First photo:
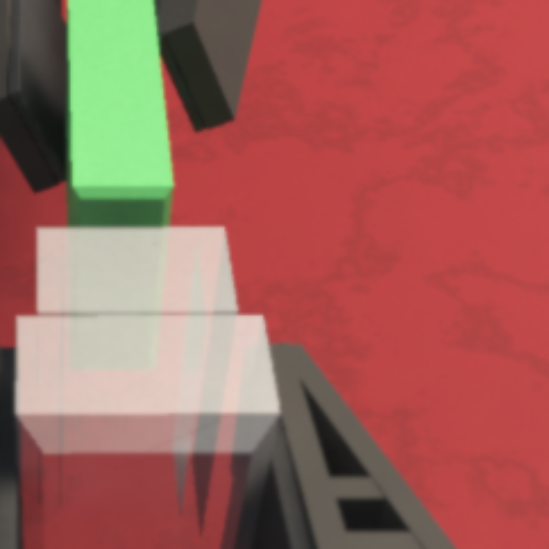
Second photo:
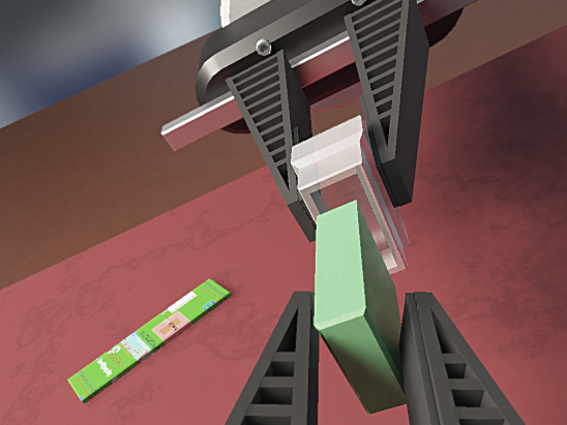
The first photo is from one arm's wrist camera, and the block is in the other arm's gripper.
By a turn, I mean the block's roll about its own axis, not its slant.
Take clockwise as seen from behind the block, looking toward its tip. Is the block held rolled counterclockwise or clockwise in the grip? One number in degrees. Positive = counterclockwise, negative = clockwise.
25
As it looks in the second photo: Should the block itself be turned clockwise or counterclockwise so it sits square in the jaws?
Clockwise
